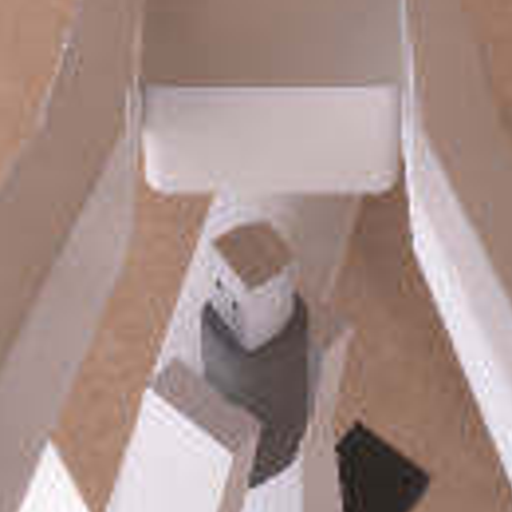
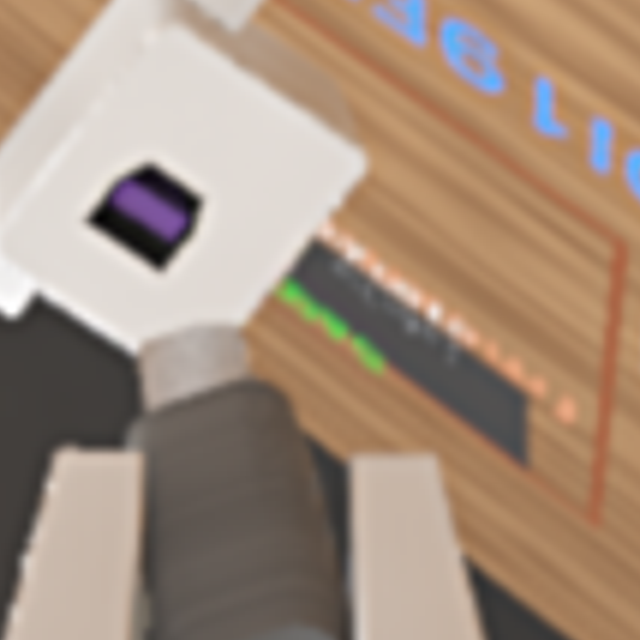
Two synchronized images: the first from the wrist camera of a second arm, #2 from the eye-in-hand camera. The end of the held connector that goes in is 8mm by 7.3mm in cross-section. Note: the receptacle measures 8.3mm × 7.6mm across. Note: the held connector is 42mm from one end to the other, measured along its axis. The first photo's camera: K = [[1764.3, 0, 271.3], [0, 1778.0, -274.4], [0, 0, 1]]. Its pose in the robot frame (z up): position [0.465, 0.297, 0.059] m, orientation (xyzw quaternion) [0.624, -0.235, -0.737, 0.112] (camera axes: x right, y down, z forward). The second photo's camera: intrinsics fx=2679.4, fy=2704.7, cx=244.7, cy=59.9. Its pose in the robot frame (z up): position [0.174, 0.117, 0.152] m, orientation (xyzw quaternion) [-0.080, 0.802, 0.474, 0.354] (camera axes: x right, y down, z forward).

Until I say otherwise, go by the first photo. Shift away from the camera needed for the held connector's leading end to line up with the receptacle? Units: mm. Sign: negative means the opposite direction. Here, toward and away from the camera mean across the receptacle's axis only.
-3
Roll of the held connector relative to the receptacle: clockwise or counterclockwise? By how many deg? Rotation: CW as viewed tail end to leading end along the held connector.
34° clockwise
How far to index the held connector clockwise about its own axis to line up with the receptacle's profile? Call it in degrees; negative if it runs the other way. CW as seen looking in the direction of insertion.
-34
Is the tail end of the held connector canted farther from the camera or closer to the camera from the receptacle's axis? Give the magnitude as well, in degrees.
0°
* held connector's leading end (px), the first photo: [253, 250]
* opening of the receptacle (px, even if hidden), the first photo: [252, 121]
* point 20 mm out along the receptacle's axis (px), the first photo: [254, 240]
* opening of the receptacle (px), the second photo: [149, 213]
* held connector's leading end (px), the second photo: [202, 371]
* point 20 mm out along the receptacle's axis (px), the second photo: [169, 320]
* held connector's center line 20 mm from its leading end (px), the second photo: [229, 509]
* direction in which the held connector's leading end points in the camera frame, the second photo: [-0.11, -0.34, 0.93]
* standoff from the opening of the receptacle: 25 mm
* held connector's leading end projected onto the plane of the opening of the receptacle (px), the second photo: [173, 231]
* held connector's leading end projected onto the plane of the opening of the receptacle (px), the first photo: [252, 102]
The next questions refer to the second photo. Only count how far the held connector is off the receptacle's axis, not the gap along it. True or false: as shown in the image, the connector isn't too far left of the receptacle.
True
